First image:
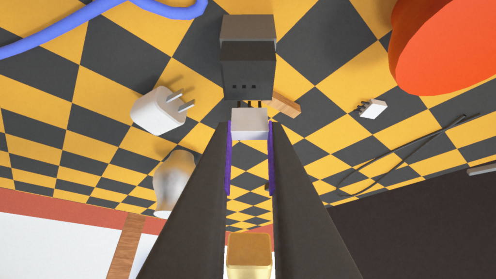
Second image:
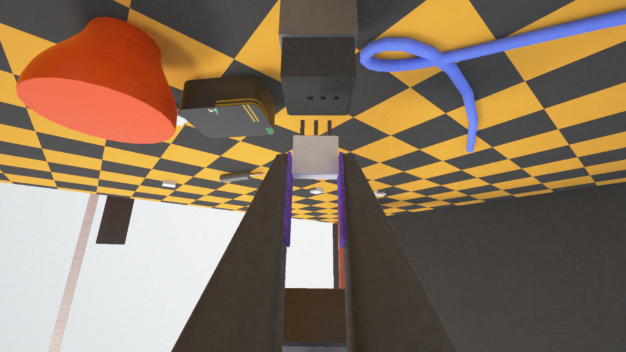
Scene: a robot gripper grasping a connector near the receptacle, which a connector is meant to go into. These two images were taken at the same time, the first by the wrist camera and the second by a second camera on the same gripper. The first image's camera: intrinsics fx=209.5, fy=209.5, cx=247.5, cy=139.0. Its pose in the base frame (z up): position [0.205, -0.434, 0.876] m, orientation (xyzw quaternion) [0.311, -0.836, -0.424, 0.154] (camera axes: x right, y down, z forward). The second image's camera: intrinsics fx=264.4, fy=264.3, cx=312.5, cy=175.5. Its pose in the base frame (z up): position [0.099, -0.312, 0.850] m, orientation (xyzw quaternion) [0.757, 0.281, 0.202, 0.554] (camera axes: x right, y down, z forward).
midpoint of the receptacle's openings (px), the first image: (243, 87)
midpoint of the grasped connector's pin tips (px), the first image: (249, 101)
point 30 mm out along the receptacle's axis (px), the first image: (242, 131)
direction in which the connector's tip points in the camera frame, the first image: [-0.01, -0.78, 0.62]
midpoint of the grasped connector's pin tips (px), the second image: (316, 120)
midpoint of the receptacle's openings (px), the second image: (323, 98)
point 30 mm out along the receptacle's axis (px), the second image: (323, 170)
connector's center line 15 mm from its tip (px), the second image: (315, 158)
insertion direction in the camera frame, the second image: [0.01, -0.95, 0.30]
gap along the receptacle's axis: 10.4 mm
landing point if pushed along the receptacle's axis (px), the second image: (316, 97)
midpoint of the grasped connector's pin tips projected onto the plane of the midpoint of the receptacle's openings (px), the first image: (249, 88)

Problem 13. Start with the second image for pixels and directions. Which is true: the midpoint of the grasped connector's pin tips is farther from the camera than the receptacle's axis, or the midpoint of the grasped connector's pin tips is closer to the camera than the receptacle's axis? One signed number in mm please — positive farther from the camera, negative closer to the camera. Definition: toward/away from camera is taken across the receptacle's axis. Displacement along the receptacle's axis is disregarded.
-0.8

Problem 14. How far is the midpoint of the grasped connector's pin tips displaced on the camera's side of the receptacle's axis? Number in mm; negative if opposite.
0.8

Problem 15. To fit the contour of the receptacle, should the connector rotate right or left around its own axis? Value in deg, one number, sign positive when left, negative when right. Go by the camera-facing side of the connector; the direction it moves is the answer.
0

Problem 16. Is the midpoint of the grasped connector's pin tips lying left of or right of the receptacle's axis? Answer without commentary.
left

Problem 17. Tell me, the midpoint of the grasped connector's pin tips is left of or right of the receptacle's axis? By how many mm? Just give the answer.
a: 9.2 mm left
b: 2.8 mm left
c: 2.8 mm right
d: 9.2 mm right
b
